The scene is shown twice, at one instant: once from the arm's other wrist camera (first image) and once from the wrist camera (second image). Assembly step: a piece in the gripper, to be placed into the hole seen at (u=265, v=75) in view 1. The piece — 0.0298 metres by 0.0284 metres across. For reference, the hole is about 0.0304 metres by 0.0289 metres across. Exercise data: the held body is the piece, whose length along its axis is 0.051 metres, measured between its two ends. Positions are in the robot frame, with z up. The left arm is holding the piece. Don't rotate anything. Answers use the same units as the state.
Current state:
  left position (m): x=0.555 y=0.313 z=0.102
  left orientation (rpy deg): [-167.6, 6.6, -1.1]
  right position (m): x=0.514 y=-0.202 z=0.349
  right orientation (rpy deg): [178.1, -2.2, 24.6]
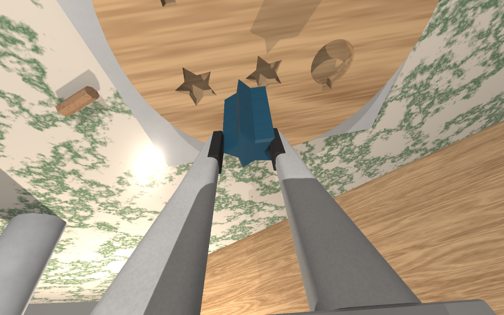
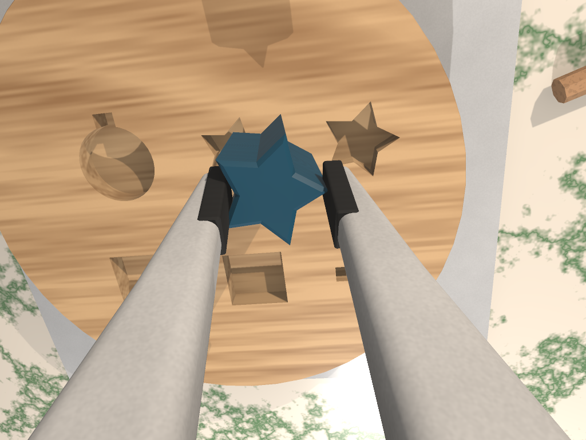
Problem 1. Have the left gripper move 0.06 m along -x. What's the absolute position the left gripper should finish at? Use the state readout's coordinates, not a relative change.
x=0.495 y=0.313 z=0.102
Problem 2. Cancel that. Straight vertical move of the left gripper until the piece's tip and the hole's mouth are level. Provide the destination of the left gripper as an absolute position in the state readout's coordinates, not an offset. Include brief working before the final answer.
Now at x=0.555 y=0.313 z=0.102
Move by x=0.000 y=0.000 z=-0.022
x: 0.555 + 0.000 = 0.555
y: 0.313 + 0.000 = 0.313
z: 0.102 - 0.022 = 0.080
=> x=0.555 y=0.313 z=0.080
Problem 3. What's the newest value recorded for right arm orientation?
[178.1, -2.2, 24.6]
